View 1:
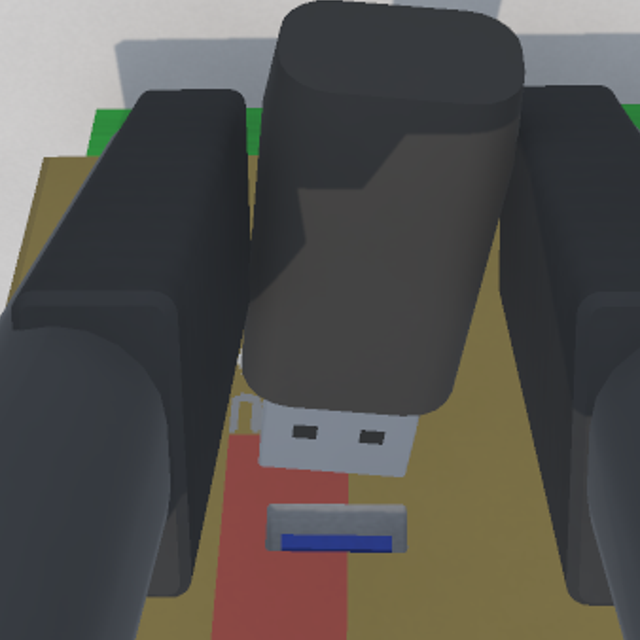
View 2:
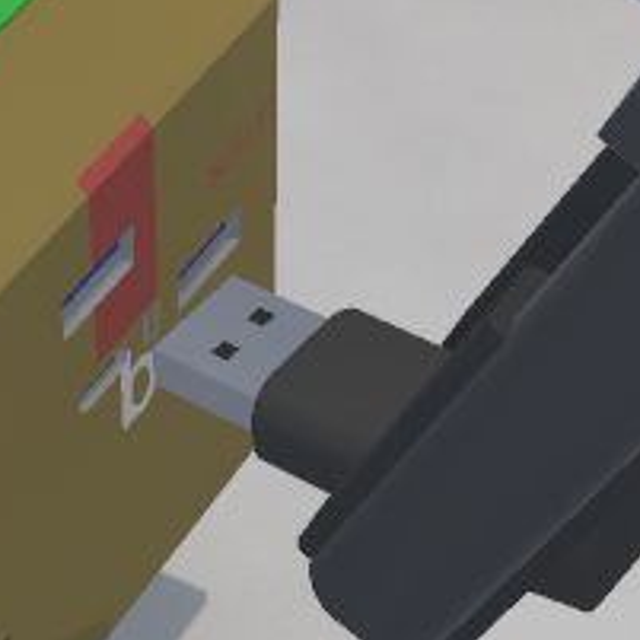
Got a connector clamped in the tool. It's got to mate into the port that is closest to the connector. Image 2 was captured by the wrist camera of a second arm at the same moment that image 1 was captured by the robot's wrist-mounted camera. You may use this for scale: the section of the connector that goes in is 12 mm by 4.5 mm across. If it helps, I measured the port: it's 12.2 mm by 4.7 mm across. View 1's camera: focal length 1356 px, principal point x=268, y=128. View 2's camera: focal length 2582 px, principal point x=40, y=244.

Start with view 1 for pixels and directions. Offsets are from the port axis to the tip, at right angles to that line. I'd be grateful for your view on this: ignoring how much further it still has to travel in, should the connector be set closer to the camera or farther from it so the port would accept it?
closer
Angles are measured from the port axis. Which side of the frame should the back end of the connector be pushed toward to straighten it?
Left
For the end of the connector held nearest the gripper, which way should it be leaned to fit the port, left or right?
left
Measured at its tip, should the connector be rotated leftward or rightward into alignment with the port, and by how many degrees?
Rightward, 7°
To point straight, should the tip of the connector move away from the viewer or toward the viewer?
toward
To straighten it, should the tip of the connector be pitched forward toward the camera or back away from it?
The tip should be pitched forward toward the camera.
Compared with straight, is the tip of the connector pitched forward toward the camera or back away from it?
The tip is pitched back away from the camera.
